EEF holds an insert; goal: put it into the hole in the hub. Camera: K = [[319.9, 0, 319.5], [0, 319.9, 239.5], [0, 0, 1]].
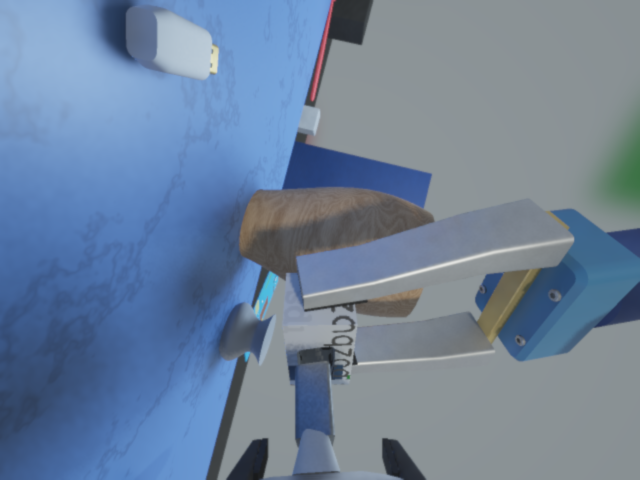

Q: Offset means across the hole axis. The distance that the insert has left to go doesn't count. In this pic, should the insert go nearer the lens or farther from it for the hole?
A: Farther
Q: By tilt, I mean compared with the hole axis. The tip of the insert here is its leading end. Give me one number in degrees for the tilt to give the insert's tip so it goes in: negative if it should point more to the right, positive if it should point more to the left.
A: -2°
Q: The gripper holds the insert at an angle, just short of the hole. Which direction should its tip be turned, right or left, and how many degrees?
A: Right, 2 degrees
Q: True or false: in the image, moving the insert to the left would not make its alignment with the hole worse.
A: False
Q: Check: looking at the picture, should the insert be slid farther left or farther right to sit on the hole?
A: Farther right
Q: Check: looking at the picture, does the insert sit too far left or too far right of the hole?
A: Too far left
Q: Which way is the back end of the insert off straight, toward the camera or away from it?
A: Away from the camera, by 8°.
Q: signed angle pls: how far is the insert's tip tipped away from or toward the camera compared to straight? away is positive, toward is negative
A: -8°
